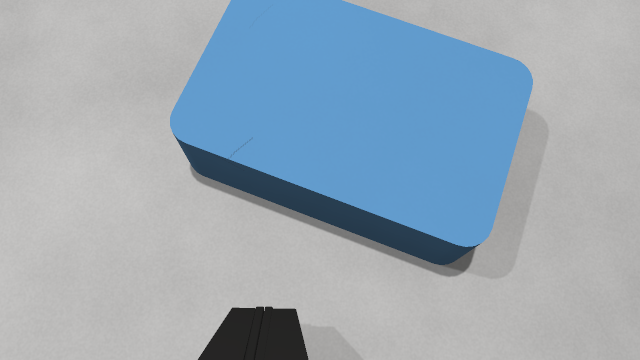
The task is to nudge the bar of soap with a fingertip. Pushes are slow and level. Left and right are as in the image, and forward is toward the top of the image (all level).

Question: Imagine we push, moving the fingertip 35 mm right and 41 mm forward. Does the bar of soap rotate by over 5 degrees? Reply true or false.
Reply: true
